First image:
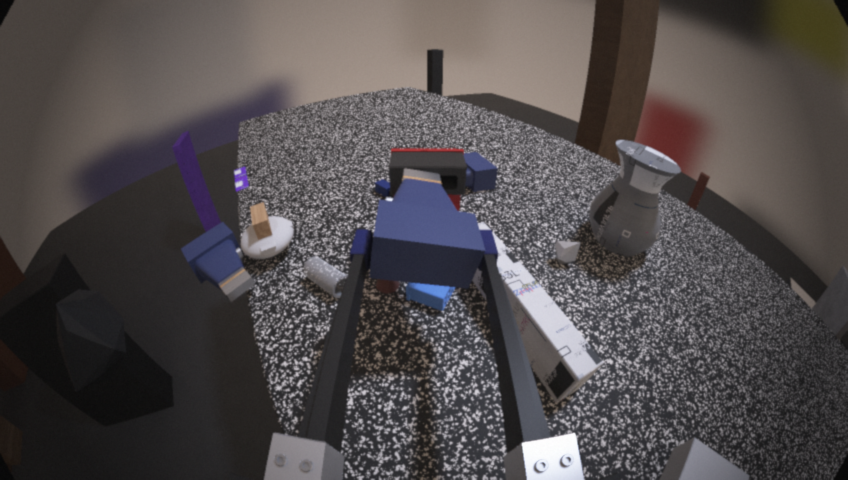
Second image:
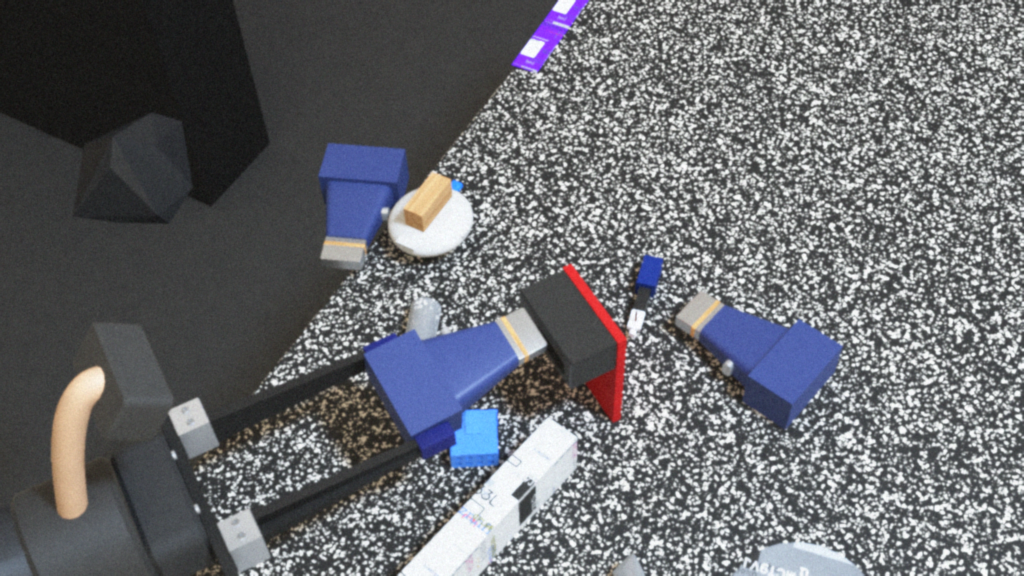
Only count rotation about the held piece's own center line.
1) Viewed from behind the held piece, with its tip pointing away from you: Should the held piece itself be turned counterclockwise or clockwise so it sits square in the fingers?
Counterclockwise

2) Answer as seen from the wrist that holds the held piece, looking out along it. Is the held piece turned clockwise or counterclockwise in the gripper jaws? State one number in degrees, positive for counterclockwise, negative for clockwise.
-11.2

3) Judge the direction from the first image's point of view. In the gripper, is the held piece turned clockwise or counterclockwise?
Clockwise

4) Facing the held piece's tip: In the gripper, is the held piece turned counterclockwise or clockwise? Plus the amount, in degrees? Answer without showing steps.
Counterclockwise, 11.2 deg

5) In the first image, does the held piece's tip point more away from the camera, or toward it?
Away
